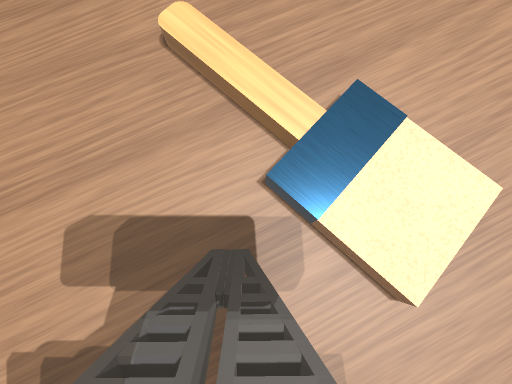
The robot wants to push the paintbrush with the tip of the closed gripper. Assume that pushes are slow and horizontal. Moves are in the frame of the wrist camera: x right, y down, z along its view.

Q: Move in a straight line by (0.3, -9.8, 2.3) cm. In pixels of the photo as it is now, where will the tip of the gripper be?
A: (242, 36)

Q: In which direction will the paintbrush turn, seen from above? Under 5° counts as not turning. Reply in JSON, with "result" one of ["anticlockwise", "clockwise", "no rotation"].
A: {"result": "clockwise"}

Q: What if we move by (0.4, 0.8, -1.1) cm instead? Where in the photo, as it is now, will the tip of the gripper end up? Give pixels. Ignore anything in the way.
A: (239, 287)

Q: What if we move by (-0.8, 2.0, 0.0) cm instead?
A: (210, 308)
